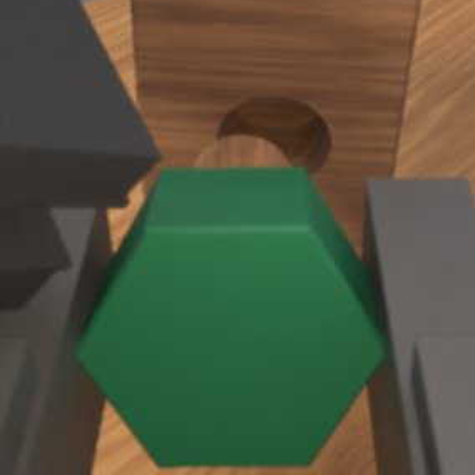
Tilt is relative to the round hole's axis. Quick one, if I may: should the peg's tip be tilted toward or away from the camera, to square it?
Toward
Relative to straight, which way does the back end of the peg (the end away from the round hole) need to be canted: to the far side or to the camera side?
Far side
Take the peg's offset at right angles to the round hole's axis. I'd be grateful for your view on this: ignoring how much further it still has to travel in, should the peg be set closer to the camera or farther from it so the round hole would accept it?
farther
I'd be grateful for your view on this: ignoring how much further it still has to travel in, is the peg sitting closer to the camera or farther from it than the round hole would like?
closer
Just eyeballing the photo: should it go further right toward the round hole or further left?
It should go further right.
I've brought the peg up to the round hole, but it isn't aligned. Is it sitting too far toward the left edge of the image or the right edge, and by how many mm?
The left edge, 4.8 mm
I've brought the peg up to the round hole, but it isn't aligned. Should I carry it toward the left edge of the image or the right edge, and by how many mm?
The right edge, 4.8 mm
